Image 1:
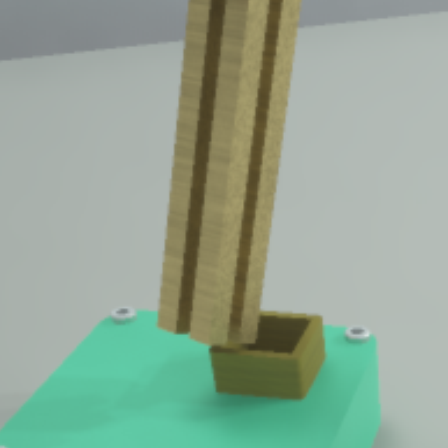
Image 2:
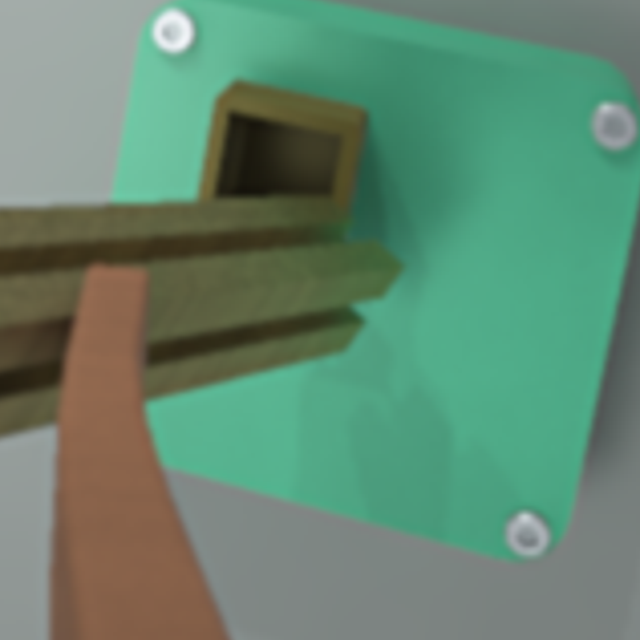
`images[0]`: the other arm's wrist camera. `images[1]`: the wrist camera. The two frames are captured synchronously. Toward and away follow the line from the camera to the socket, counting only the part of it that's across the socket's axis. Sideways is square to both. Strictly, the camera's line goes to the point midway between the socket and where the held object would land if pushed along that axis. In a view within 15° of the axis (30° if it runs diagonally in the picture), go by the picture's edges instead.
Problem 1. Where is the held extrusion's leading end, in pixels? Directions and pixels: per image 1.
(206, 335)

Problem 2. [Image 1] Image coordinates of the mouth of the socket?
(267, 333)

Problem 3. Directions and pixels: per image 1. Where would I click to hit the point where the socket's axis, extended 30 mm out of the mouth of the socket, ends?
(250, 203)

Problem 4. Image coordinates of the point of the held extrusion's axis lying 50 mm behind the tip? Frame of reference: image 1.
(235, 89)

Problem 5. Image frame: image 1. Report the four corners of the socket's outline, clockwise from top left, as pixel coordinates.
(243, 313), (312, 319), (292, 353), (219, 347)

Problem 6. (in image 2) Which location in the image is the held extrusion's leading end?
(335, 272)

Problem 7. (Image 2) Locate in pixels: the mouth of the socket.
(275, 179)

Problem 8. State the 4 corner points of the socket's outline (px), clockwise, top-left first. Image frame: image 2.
(228, 109), (343, 135), (322, 249), (208, 222)

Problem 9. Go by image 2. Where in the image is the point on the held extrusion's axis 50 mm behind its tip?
(131, 301)

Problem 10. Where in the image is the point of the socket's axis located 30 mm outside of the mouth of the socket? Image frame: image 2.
(232, 239)

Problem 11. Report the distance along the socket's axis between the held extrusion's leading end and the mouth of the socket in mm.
4.4 mm

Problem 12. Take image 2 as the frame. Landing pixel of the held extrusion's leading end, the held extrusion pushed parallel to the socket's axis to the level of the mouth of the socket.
(339, 263)

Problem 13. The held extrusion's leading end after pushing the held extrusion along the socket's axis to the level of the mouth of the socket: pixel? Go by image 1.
(209, 353)

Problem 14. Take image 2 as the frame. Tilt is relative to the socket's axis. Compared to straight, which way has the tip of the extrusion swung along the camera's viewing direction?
Away from the camera

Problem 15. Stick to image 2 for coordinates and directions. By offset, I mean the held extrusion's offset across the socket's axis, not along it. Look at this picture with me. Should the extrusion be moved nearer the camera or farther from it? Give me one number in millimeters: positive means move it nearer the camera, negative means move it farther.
+5.9 mm

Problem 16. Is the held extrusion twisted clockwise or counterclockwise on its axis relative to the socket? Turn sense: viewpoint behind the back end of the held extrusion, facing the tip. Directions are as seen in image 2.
clockwise

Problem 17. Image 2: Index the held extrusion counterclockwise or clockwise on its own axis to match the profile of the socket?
counterclockwise

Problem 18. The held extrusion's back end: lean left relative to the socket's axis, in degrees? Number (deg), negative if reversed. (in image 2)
22.5

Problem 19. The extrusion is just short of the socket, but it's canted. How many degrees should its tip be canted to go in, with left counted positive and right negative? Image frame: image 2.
+22.5°

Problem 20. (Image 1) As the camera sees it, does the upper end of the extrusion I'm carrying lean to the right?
Yes

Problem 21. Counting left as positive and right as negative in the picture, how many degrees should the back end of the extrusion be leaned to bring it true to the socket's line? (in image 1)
15.6°

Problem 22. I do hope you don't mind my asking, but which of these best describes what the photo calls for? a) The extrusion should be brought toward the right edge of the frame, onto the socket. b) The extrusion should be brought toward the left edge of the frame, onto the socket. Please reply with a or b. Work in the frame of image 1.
a

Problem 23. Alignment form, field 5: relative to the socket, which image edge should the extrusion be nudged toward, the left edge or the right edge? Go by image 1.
Right edge
